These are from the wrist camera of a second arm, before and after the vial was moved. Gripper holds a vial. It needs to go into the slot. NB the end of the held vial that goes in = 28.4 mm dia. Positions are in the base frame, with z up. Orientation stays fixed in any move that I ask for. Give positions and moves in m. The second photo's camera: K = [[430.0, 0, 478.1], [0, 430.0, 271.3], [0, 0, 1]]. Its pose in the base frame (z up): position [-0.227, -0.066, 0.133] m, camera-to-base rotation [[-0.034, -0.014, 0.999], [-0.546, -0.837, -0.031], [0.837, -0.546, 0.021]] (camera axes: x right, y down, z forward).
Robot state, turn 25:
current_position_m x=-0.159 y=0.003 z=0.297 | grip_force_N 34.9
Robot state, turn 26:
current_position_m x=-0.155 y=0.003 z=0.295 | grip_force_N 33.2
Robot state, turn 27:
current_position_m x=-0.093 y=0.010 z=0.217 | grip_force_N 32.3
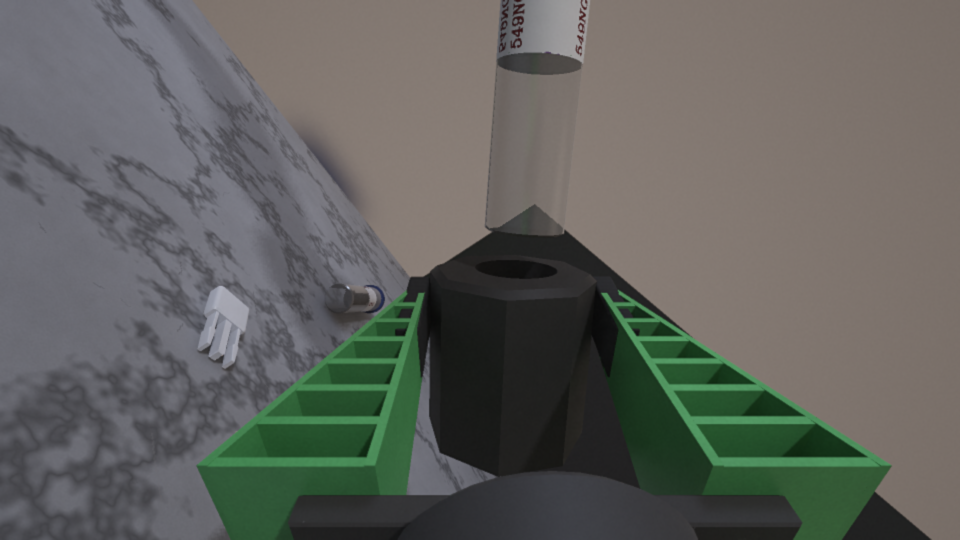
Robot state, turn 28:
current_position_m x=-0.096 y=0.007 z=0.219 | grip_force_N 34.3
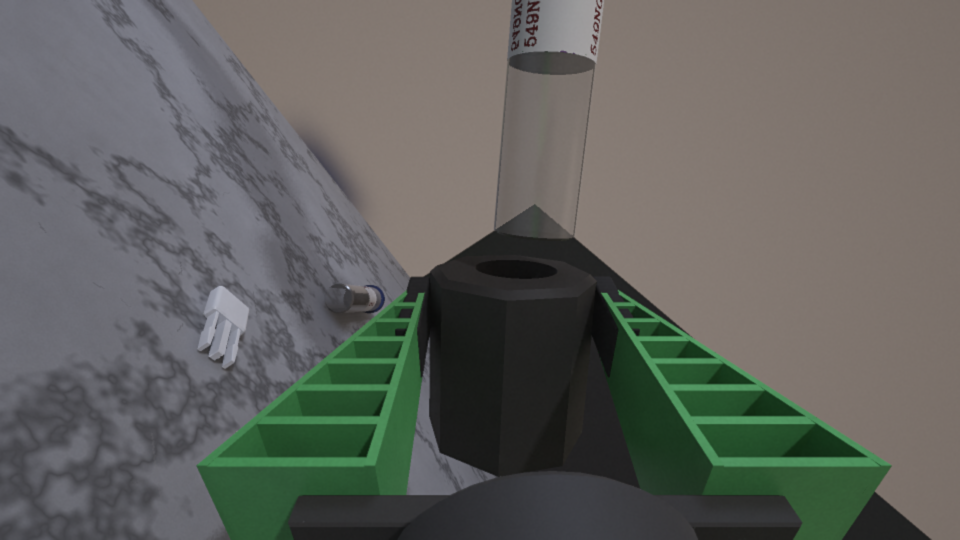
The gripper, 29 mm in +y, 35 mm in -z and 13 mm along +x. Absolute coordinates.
x=-0.083 y=0.036 z=0.184
